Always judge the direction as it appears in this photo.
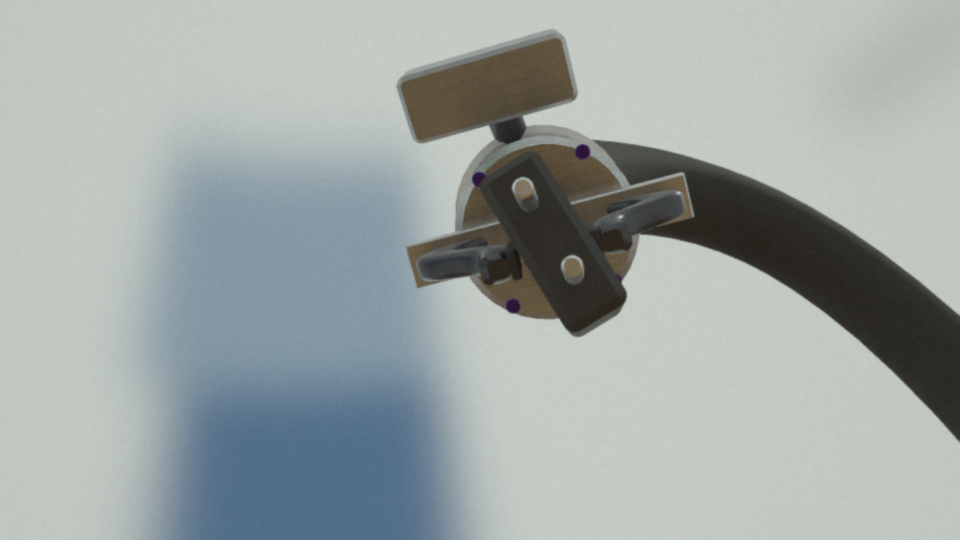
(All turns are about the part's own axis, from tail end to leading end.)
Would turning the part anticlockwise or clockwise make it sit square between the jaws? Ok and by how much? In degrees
17° clockwise
